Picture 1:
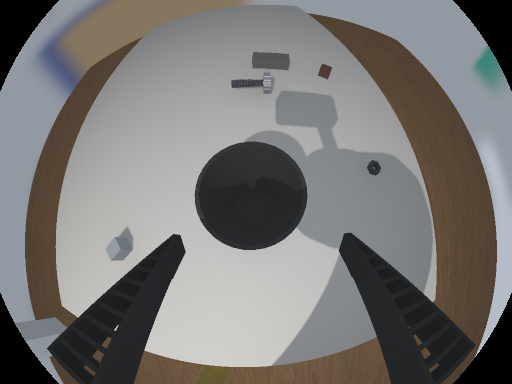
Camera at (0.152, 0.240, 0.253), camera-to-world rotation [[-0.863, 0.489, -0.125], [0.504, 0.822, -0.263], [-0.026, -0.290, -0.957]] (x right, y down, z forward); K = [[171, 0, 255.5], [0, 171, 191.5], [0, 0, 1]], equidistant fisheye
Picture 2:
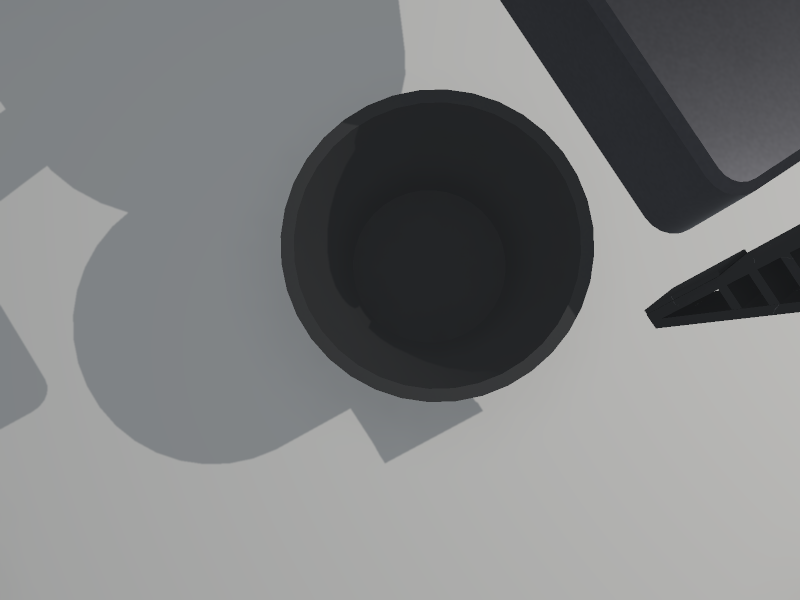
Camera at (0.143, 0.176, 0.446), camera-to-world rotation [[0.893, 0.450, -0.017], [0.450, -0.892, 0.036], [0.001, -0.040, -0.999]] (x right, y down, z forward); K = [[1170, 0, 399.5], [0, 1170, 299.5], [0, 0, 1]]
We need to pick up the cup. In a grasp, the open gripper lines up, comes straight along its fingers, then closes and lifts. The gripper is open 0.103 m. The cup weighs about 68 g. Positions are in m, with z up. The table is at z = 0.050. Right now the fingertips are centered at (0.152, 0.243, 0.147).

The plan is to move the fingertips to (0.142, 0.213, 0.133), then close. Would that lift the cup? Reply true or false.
true

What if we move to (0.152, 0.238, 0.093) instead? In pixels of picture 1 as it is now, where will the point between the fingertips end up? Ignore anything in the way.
(259, 240)

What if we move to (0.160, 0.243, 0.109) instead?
(254, 250)

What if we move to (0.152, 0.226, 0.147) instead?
(248, 223)

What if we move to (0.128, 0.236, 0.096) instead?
(280, 225)
